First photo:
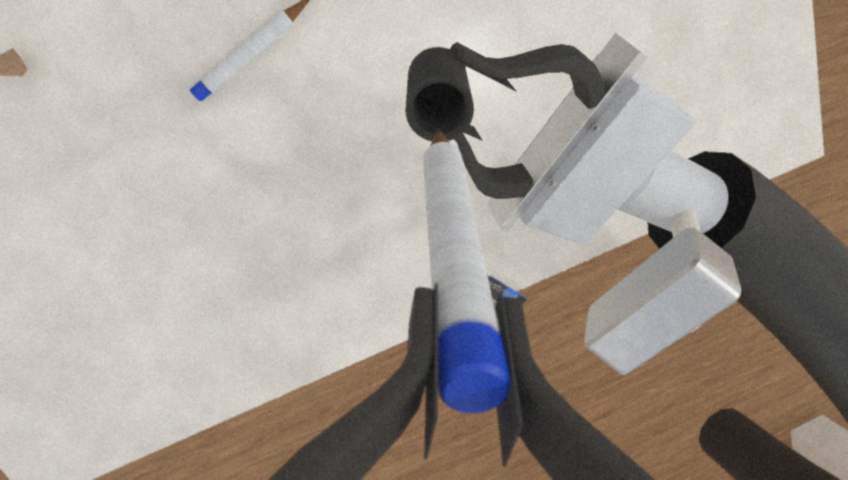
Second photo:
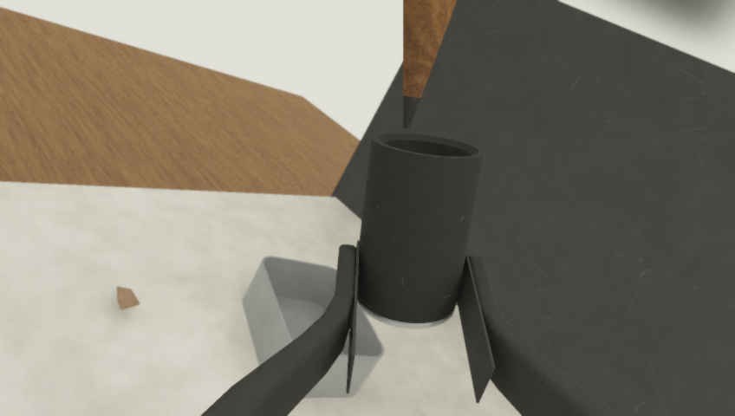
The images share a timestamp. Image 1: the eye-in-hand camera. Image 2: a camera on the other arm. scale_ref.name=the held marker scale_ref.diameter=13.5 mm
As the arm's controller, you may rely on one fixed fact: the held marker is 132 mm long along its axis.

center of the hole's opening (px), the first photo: (439, 110)
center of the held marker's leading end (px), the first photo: (437, 129)
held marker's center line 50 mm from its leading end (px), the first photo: (446, 188)
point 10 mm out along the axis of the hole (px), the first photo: (440, 120)
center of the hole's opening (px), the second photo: (428, 143)
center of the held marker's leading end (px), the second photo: (406, 128)
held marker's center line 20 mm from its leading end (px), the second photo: (422, 35)
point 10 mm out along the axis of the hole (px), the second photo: (434, 100)
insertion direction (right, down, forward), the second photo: [-0.11, 0.94, 0.33]
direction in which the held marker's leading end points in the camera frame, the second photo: [-0.15, 0.93, 0.34]
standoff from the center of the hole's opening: 4 mm
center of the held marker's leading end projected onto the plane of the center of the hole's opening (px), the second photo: (404, 143)
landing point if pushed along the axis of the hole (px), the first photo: (437, 126)
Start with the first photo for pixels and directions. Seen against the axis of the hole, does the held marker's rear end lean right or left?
right
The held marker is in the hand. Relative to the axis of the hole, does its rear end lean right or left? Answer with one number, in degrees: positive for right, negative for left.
2
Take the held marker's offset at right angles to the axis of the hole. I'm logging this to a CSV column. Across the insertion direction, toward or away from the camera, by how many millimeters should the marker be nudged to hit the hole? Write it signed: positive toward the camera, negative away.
6
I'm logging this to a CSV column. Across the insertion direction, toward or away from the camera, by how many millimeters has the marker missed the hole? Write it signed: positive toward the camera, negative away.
-6
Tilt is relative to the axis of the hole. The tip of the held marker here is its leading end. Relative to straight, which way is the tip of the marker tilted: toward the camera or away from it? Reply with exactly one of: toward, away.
away
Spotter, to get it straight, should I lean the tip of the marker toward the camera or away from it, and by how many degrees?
Toward the camera, 2°
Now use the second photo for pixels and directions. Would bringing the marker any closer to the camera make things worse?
Yes
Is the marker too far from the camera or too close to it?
Too close to the camera, by 4 mm.
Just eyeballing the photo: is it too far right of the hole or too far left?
It's too far left.
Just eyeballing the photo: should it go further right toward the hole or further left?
It should go further right.
